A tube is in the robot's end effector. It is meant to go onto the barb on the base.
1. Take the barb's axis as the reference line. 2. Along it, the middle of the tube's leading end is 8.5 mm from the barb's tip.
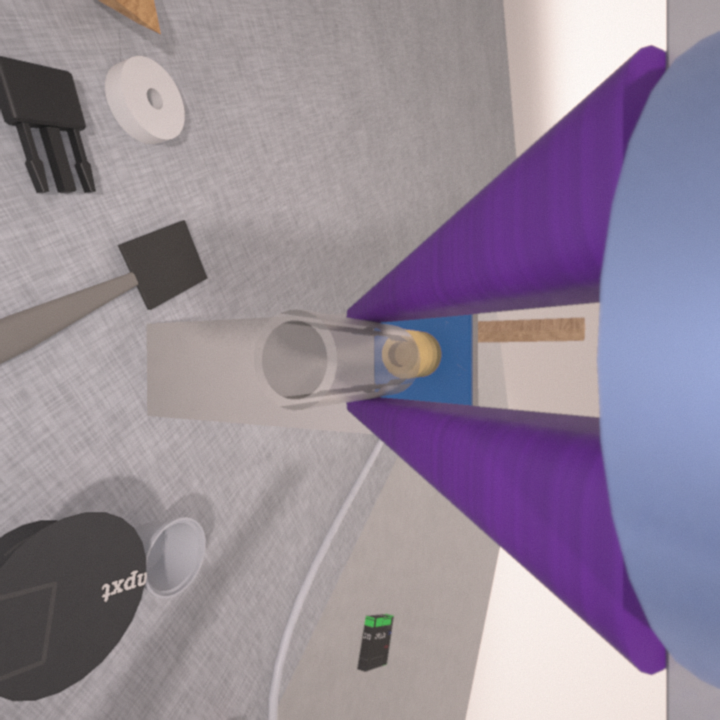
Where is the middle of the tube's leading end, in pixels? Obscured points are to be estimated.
(387, 360)
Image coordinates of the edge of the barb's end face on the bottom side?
(399, 373)
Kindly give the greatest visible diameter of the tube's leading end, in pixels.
70 px
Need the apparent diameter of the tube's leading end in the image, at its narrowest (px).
63 px
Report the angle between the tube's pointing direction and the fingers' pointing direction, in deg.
60 deg
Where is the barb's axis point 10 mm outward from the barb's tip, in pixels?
(385, 354)
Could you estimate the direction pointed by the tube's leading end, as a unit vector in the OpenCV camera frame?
[0.46, 0.00, 0.89]
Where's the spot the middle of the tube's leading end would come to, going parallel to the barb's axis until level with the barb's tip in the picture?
(399, 359)
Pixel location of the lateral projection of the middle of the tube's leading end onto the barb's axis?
(387, 354)
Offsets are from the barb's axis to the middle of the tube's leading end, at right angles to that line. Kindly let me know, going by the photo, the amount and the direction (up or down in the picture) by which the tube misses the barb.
Down, 1.6 mm
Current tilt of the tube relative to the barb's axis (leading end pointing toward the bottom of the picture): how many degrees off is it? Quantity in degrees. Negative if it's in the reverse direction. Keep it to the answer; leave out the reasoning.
+1
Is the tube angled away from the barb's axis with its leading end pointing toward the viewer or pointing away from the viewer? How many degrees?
0 deg
